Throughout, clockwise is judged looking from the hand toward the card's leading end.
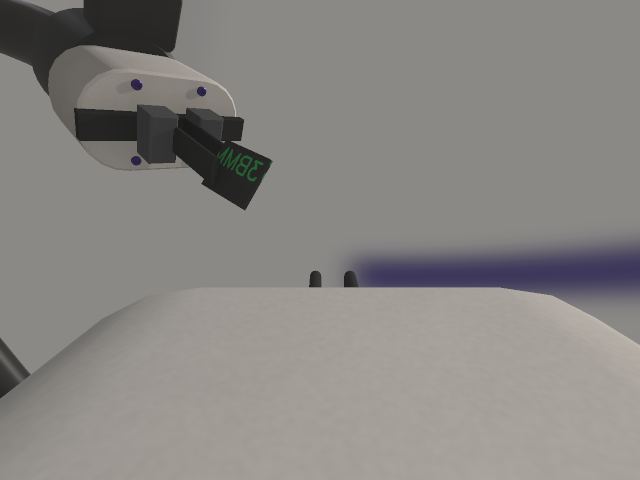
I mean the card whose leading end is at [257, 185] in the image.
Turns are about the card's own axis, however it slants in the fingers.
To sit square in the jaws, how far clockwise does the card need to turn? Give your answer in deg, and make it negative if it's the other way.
30
